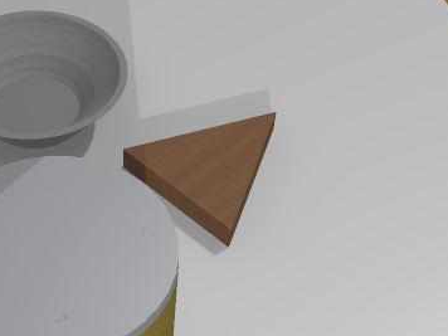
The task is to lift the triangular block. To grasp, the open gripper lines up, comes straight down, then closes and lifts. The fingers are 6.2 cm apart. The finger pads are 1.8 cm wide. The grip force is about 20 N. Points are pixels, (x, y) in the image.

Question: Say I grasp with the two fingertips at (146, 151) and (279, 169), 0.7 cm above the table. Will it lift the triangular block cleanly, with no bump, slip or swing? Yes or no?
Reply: No
